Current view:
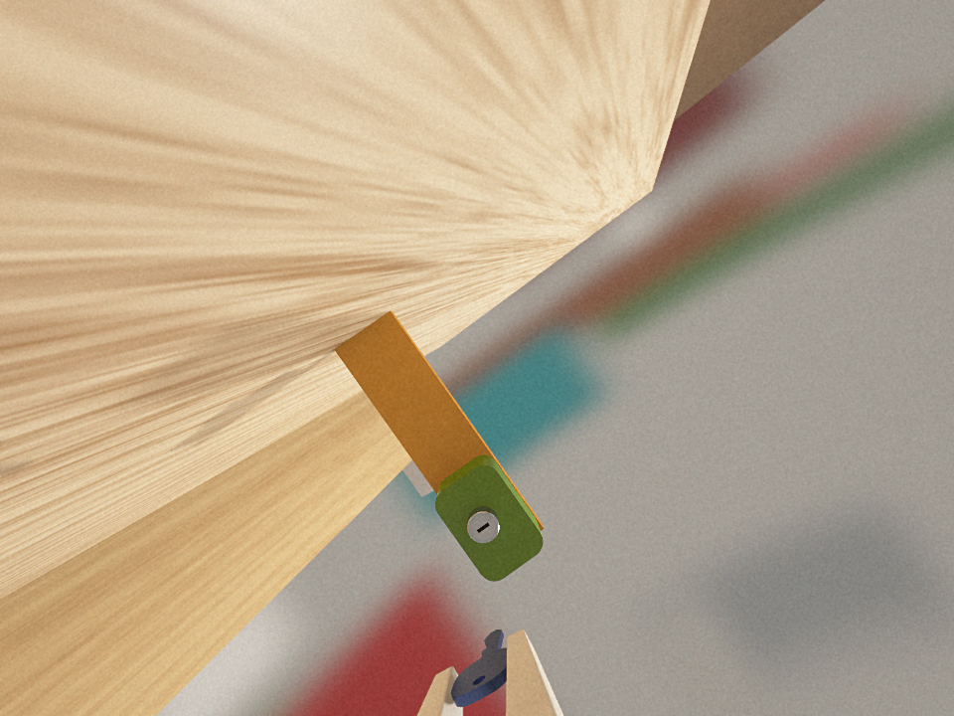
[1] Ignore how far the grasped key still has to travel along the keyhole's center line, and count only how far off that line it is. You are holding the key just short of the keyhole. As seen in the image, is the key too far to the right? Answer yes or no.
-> Yes

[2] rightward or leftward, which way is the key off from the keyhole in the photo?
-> rightward

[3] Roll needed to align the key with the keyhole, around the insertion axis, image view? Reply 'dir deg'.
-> ccw 7

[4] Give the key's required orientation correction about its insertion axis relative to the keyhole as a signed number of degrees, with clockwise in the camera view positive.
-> -7°

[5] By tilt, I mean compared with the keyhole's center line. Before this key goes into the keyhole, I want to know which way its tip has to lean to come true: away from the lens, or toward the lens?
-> Toward the lens

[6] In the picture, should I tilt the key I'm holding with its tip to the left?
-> Yes

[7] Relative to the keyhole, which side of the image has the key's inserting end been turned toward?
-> Right

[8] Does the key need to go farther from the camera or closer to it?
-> Closer to the camera, by 4 mm.

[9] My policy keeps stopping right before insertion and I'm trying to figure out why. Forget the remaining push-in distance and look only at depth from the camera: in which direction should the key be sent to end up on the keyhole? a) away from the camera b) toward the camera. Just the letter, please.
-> b

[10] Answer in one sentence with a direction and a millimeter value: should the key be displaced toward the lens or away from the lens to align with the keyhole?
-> It should be displaced 4 mm toward the lens.
